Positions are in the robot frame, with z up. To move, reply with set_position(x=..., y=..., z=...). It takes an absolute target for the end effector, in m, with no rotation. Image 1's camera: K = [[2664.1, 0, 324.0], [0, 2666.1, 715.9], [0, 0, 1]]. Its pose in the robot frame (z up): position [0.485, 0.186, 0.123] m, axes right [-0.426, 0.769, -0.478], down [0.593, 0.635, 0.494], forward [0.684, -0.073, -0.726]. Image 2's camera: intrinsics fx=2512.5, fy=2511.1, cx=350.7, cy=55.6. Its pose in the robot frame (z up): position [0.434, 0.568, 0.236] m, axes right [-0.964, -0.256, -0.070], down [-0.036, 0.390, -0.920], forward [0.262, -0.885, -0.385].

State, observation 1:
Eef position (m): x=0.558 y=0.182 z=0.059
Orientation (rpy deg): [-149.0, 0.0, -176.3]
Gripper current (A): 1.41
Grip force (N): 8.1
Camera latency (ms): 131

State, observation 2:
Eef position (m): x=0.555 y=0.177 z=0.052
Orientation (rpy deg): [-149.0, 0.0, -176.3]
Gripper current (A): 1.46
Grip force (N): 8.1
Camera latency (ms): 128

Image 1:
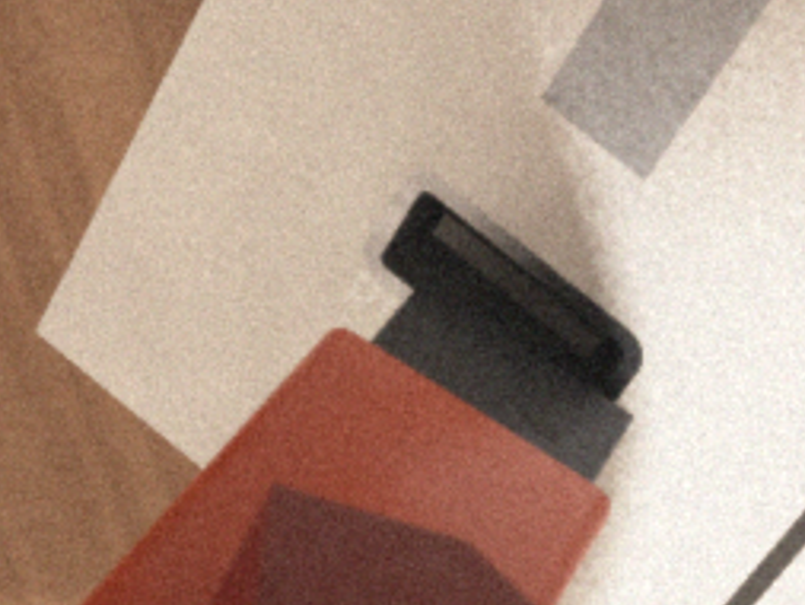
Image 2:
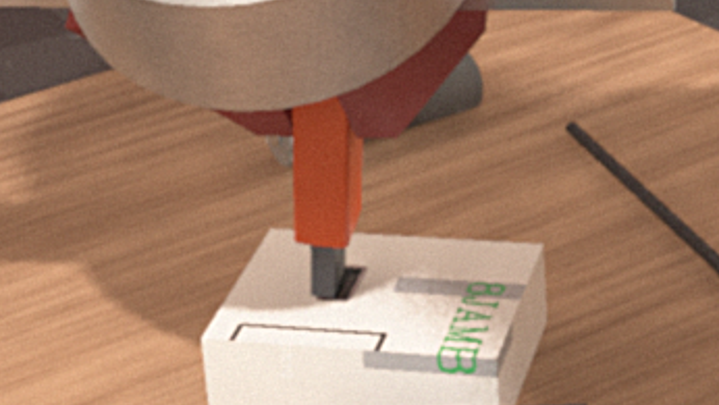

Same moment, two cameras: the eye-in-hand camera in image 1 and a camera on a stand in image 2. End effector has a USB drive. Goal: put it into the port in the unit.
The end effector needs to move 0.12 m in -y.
set_position(x=0.555, y=0.057, z=0.052)
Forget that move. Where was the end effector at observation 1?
x=0.558 y=0.182 z=0.059
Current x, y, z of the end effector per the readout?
x=0.555 y=0.177 z=0.052
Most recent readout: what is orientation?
[-149.0, 0.0, -176.3]
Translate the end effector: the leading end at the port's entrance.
set_position(x=0.553, y=0.174, z=0.050)
